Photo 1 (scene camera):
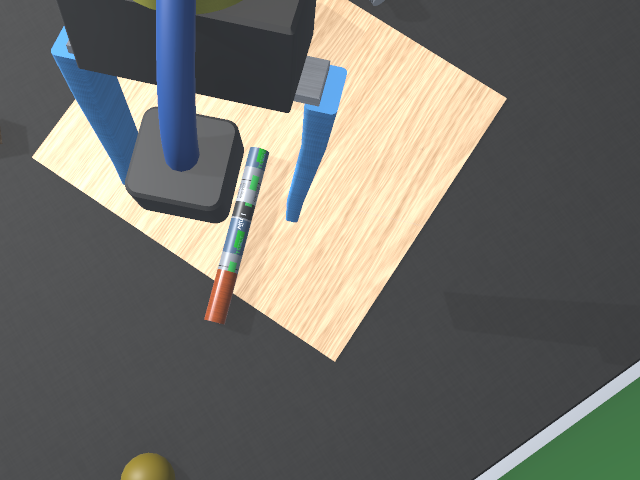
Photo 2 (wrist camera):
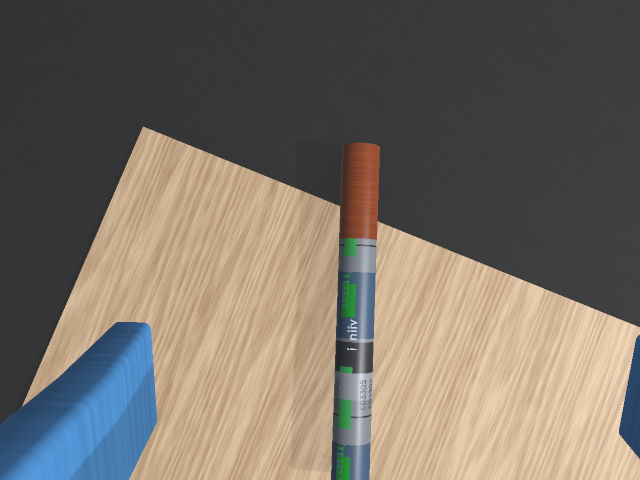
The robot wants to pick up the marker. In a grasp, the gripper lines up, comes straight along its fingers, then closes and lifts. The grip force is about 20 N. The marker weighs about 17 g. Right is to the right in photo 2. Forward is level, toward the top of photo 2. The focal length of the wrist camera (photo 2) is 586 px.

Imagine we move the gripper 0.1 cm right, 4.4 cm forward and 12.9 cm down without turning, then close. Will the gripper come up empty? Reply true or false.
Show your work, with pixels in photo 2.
Open fingertips: [245, 218] and [465, 223]
Their height above the table: 1.3 cm
Way in: clear.
The fingers overlap it by 0.8 cm from their tips.
Width at the pads: 1.5 cm
Once gripped, the pads press on it about 5° from head-on.
Weight: about 17 g
Center of mass: [355, 309]
The pads can hold that.
Answer: false

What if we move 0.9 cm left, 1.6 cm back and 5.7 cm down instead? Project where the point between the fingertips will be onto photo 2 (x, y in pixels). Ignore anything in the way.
[336, 400]

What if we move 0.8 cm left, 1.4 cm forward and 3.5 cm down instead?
[343, 300]
